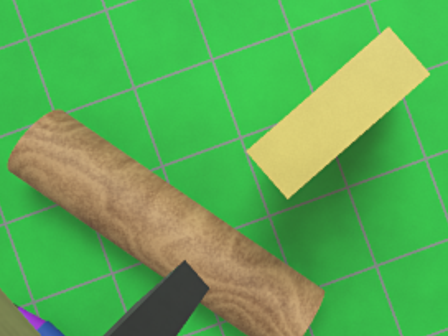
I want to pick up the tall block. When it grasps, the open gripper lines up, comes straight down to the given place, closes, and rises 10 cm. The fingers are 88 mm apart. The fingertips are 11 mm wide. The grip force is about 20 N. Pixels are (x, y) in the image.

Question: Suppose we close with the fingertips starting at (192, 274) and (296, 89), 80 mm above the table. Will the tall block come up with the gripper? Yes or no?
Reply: No
